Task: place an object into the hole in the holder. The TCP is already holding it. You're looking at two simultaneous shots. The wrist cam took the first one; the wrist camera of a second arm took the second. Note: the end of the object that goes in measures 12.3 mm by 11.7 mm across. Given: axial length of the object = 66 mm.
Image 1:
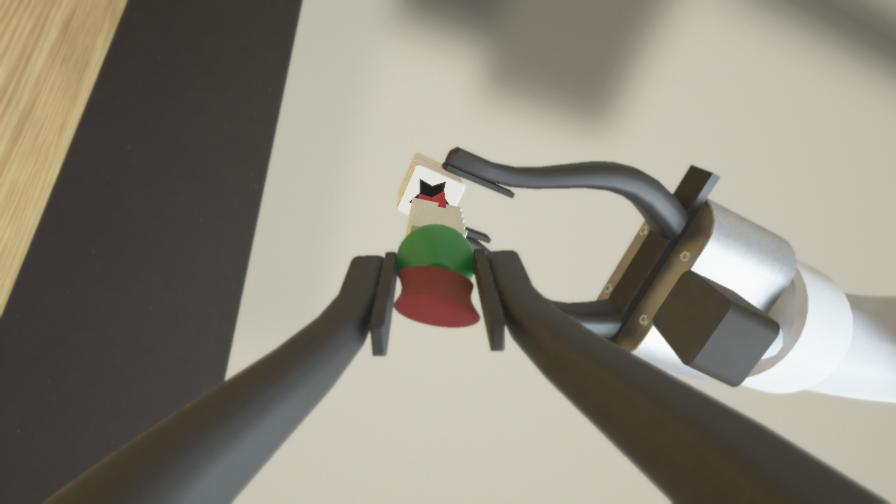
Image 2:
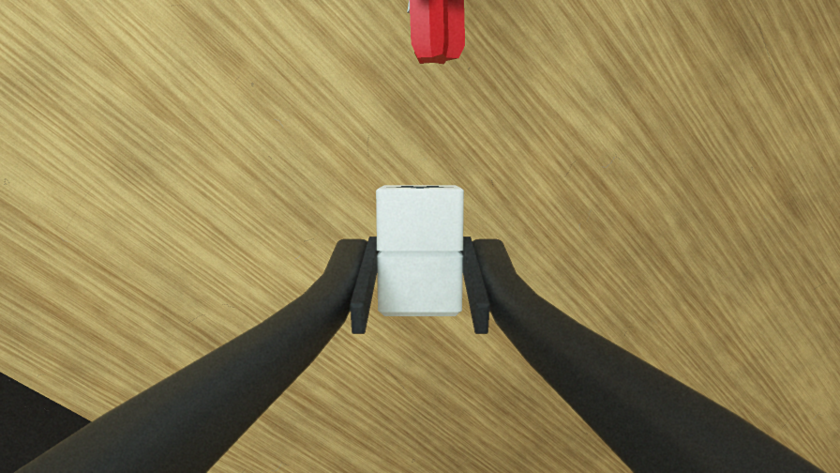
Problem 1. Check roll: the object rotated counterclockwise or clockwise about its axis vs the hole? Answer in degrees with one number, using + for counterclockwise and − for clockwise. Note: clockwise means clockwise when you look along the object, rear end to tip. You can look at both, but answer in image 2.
+13

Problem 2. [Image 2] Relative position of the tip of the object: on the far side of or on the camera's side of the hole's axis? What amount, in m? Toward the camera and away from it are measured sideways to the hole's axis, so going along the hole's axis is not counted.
Far side, 0.0021 m

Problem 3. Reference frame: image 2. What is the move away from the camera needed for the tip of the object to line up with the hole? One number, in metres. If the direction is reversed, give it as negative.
-0.0021

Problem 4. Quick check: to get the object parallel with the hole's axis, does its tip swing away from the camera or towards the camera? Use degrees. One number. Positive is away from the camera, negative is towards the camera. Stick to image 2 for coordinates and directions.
+1

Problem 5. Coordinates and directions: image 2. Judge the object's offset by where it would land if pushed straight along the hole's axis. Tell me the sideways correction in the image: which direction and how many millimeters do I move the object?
Left, 3.6 mm
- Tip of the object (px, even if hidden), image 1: (433, 206)
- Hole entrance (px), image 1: (430, 197)
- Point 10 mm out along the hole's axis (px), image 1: (431, 204)
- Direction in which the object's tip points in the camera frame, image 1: [-0.04, -0.37, 0.93]
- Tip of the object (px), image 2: (436, 59)
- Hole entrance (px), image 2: (419, 187)
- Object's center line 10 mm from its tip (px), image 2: (435, 12)
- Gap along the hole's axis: 0.0282 m
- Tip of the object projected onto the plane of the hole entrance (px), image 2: (435, 186)
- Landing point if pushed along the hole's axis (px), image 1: (429, 186)
